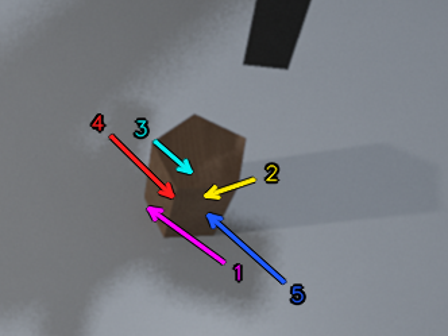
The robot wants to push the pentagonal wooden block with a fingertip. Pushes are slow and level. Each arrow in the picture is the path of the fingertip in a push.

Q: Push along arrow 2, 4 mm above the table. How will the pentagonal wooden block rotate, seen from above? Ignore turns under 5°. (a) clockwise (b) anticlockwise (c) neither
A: c
